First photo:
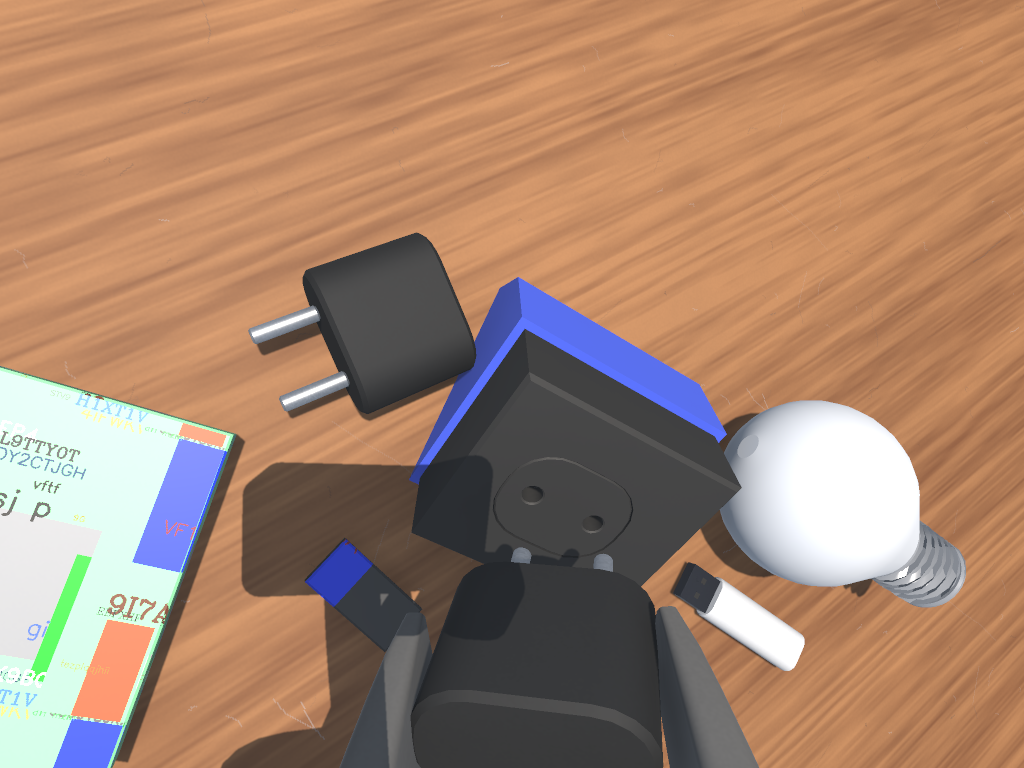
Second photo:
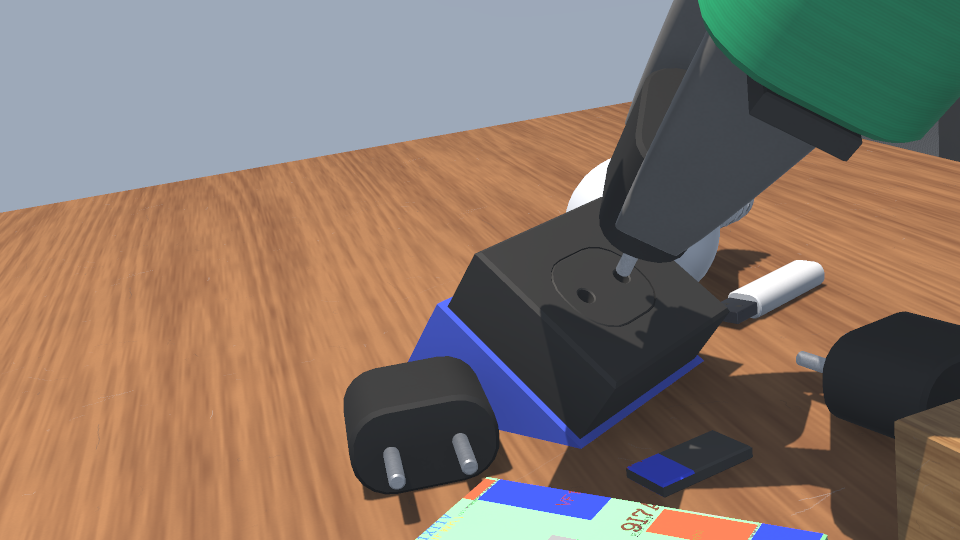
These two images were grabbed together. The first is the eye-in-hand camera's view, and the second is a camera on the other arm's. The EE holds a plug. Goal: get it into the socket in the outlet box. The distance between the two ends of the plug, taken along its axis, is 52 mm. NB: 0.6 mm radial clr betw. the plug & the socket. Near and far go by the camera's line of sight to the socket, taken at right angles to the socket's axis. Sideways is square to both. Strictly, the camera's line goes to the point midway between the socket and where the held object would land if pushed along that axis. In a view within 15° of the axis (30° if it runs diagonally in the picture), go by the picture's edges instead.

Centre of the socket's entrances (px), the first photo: (563, 510)
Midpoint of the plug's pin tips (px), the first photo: (562, 556)
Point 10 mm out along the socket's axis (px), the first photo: (567, 537)
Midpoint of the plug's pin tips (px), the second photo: (626, 247)
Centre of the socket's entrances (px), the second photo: (604, 285)
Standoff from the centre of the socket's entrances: 17 mm
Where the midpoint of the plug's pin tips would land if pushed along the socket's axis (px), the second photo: (600, 287)
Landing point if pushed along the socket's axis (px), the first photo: (556, 507)
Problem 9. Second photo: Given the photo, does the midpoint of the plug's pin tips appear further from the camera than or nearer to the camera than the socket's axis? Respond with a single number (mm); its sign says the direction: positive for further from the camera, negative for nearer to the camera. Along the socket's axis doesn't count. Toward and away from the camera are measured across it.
-2
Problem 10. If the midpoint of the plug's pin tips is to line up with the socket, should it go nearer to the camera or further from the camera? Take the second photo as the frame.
Further
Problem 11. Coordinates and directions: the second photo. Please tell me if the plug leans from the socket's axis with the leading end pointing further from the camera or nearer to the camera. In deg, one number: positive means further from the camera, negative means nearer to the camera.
13
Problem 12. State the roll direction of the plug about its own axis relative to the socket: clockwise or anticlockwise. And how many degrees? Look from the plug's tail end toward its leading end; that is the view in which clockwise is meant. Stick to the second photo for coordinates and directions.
35 deg anticlockwise
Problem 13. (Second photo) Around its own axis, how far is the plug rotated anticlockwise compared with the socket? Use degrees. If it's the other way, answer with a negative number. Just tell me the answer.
35
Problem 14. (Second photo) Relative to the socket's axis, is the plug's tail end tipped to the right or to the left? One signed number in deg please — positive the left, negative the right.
4
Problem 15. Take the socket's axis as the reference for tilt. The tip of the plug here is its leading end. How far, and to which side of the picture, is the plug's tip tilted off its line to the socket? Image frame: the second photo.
4° to the right
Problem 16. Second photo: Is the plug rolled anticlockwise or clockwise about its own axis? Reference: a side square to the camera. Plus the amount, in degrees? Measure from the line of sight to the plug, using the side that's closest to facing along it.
13 deg anticlockwise
